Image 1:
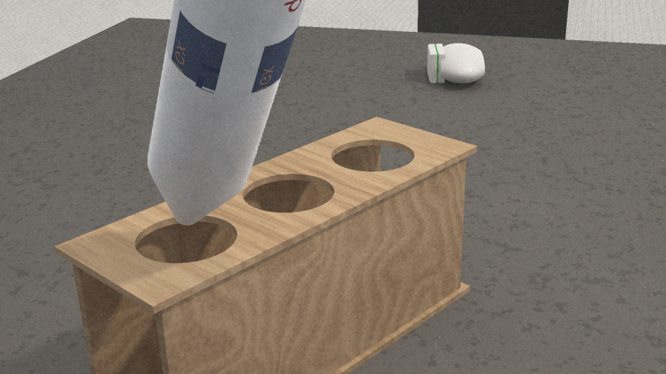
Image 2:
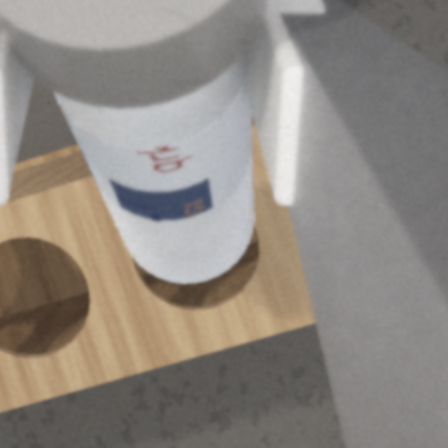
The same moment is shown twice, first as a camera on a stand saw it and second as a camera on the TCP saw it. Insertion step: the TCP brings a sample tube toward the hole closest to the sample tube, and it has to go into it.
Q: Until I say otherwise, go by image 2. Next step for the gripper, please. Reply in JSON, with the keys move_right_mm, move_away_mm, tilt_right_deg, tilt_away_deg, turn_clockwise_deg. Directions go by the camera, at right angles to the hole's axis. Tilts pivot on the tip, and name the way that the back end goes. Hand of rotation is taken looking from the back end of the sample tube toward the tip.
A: {"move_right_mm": 0.1, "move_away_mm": 2.3, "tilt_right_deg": 5, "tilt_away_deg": 31, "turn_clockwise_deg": 0}
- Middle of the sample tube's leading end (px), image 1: [186, 215]
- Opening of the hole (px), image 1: [186, 237]
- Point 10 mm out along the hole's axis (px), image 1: [182, 206]
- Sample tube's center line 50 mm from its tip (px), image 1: [216, 93]
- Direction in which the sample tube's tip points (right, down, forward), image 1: [-0.27, 0.60, 0.75]
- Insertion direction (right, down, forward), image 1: [0.02, 0.91, 0.41]
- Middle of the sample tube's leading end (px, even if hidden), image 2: [194, 248]
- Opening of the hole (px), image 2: [194, 248]
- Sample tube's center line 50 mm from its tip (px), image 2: [175, 170]
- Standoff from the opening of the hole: 0.80 cm
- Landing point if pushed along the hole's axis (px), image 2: [195, 238]
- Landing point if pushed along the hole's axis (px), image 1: [188, 241]
